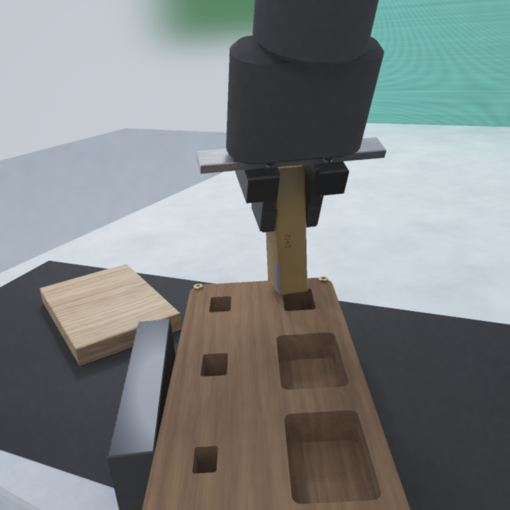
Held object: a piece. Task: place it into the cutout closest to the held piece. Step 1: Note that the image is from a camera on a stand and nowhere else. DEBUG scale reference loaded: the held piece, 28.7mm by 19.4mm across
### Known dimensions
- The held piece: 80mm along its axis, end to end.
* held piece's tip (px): [287, 286]
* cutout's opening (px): [298, 299]
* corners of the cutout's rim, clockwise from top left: [281, 290], [310, 288], [316, 309], [284, 311]
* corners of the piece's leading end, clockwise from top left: [269, 282], [293, 278], [306, 292], [280, 295]
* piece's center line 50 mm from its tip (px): [284, 212]
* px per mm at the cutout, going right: 1.5
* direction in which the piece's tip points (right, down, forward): [0.05, 0.95, 0.30]
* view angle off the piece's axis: 69°
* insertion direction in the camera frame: [0.06, 0.92, 0.40]
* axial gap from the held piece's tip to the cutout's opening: 5.6 mm
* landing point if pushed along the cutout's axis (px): [287, 294]
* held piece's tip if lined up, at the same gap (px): [298, 291]

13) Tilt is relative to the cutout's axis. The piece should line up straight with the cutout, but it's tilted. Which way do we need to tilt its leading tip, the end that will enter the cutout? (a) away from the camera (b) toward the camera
a

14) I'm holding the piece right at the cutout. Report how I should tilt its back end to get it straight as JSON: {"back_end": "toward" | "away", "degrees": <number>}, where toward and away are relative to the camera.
{"back_end": "toward", "degrees": 6}

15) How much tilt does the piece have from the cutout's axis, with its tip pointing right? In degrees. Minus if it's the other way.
0

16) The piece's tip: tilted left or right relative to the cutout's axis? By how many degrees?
0°

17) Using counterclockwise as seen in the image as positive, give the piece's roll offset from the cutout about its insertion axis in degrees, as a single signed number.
14

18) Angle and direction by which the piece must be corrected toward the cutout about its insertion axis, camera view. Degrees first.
14° clockwise

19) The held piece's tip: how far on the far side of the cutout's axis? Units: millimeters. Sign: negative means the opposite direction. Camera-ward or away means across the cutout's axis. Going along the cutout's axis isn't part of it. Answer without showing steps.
7.2

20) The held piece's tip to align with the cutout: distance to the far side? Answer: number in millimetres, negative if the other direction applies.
-7.2

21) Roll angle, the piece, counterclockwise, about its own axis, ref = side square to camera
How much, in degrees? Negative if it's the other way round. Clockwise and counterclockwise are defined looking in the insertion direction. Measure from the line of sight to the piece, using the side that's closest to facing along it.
17
